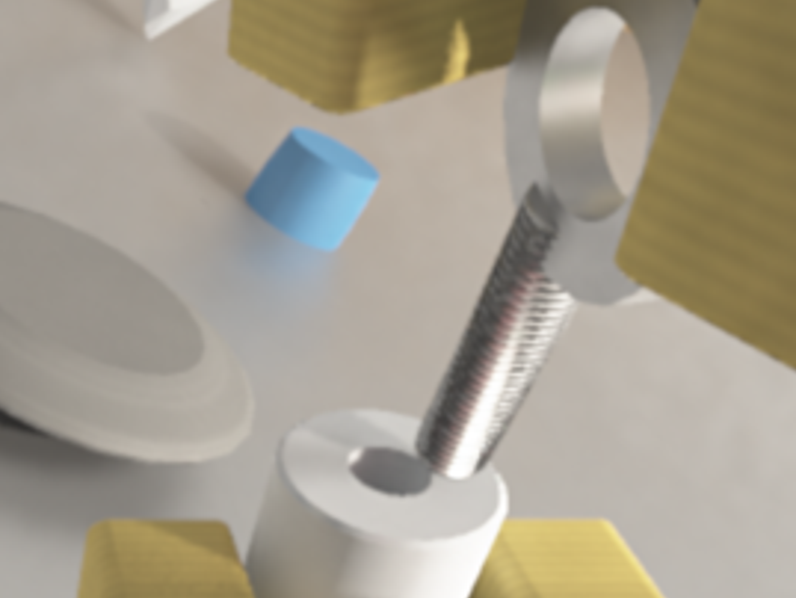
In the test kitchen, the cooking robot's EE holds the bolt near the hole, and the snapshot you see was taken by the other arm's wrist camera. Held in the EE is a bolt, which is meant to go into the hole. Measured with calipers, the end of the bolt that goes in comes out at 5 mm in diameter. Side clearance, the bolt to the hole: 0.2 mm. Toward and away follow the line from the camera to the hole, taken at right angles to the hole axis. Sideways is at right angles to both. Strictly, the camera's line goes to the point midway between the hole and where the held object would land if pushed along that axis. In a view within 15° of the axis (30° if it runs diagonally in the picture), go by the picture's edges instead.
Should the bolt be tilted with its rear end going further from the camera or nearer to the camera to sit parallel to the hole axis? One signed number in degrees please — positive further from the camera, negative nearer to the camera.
21
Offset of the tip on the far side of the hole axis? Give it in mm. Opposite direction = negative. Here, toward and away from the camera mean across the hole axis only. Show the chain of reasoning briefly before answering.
Tip at (451, 449), hole at (389, 470)
Gap along the axis ≈ 0.9 mm
Pushed straight in, it lands at (447, 459)
Its miss has a component of 27.5 px further from the camera
Scale that way ≈ 8.38 px/mm
Offset = 27.5 / 8.38 = 3.3 mm
=> 3.3
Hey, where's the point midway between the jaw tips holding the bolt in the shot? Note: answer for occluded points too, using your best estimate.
(612, 133)
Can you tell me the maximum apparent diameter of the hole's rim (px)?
86 px
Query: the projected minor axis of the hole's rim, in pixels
46 px
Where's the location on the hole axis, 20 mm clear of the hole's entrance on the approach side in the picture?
(489, 201)
